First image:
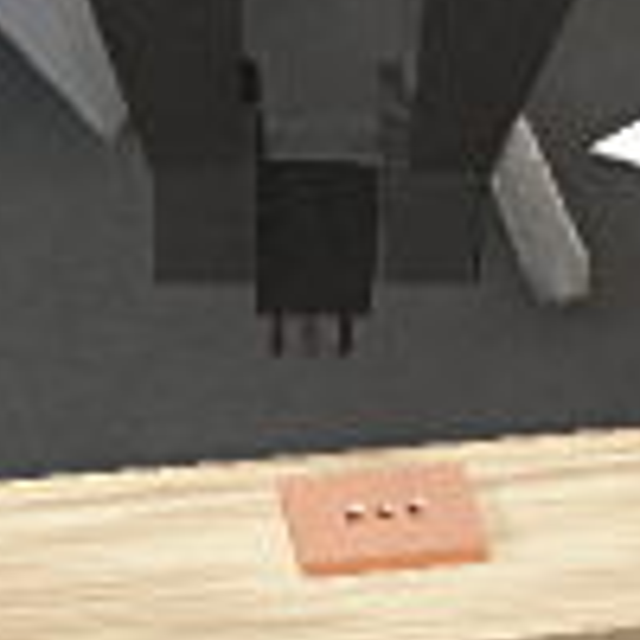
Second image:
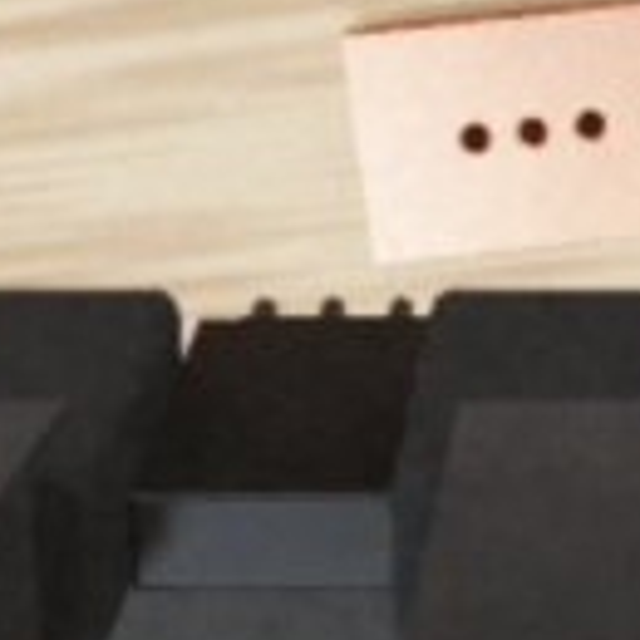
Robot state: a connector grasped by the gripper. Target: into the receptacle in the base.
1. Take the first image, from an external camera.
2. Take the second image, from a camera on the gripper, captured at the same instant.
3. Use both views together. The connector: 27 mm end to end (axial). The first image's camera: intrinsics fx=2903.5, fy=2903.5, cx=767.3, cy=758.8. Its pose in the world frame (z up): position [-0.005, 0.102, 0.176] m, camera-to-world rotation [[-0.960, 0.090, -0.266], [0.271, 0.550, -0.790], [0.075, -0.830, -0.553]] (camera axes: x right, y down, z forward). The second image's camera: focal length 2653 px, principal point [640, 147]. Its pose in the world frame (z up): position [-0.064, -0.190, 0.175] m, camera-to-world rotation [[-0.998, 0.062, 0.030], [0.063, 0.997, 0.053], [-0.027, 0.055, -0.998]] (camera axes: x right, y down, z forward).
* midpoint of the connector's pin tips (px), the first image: [309, 352]
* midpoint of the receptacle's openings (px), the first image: [384, 511]
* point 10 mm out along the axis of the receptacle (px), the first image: [389, 443]
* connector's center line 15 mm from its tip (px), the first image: [316, 239]
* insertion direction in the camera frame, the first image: [-0.14, 0.69, 0.71]
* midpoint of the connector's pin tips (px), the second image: [333, 308]
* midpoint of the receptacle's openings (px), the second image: [533, 133]
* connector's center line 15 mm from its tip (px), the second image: [300, 428]
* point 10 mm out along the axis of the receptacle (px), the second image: [525, 180]
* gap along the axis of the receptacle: 24.7 mm
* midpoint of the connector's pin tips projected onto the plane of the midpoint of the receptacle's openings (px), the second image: [379, 174]
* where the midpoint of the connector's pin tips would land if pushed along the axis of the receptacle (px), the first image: [302, 528]

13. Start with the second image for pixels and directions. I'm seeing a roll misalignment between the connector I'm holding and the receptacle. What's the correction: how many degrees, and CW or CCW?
6° CCW

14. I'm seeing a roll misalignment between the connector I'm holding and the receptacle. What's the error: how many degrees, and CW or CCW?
6° CW

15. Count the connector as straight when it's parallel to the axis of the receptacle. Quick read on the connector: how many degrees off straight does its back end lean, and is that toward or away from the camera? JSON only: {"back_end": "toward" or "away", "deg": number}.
{"back_end": "away", "deg": 2}

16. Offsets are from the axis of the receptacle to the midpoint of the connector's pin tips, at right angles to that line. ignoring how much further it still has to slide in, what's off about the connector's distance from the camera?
it's too far

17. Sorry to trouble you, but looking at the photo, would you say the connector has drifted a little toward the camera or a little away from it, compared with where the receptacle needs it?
away

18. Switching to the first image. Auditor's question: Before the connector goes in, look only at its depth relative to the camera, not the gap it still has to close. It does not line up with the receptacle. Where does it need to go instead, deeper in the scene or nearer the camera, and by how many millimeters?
Deeper in the scene, 3.6 mm

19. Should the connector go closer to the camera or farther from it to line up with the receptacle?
Farther

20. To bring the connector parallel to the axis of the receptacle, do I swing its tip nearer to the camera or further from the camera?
nearer

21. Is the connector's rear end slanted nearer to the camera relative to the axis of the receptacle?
yes
